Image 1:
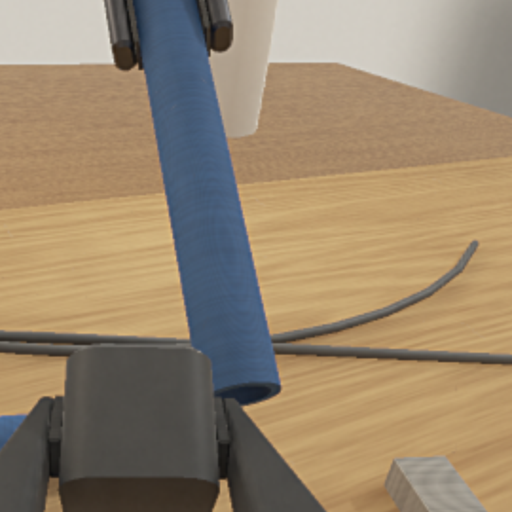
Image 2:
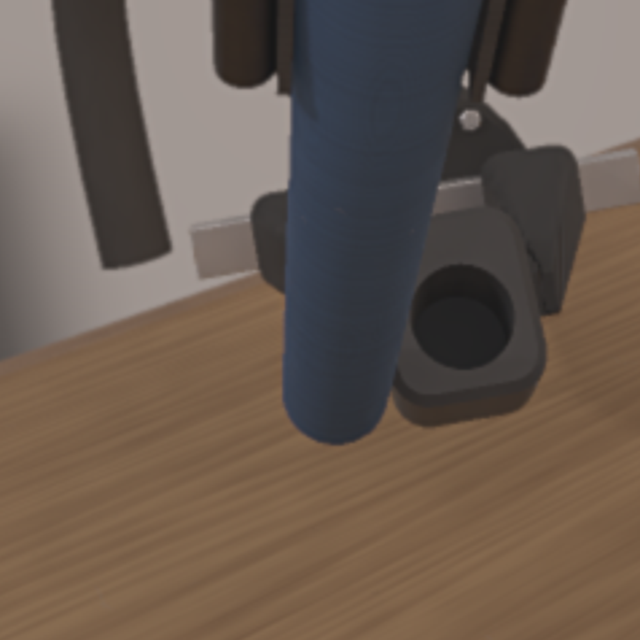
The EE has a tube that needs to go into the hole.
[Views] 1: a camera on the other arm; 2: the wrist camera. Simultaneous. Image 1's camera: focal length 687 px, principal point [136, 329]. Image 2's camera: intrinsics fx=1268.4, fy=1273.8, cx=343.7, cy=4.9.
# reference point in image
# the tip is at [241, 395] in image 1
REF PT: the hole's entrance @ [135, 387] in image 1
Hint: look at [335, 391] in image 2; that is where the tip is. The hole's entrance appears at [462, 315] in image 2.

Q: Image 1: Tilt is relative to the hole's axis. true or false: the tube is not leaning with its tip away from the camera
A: false

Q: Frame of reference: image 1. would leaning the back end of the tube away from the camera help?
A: yes

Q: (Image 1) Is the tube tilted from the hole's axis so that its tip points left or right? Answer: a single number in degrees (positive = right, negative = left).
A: 6

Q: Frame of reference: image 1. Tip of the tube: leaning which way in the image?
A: Right

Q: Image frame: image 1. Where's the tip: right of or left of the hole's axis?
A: Right

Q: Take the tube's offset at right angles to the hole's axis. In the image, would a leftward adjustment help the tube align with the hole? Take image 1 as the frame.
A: Yes

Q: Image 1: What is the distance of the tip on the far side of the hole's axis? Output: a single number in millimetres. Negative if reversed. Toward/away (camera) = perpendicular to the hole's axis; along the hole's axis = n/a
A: 12

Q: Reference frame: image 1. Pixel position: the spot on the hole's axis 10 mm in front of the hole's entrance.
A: [135, 347]

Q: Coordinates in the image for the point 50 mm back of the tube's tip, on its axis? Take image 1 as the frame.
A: [204, 211]

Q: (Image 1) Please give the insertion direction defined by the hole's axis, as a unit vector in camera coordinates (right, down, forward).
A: [0.00, 0.85, -0.53]

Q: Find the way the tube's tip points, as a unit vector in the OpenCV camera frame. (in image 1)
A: [0.13, 0.91, -0.39]

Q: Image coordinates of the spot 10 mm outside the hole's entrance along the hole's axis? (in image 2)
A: [463, 303]

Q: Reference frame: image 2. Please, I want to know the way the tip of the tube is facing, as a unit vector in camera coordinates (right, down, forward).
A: [-0.05, 0.59, 0.81]

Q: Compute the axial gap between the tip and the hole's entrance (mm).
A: 3 mm

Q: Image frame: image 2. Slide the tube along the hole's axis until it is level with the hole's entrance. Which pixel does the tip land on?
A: [336, 394]

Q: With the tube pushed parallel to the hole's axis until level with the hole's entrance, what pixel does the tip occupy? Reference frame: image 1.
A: [242, 408]

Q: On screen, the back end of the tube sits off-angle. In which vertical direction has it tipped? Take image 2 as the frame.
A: Up

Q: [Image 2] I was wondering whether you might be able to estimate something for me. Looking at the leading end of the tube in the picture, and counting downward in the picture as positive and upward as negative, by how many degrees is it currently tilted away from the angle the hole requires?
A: +10°

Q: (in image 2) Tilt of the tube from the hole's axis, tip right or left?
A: Left

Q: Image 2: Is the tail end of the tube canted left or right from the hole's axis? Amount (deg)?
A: Right, 6°
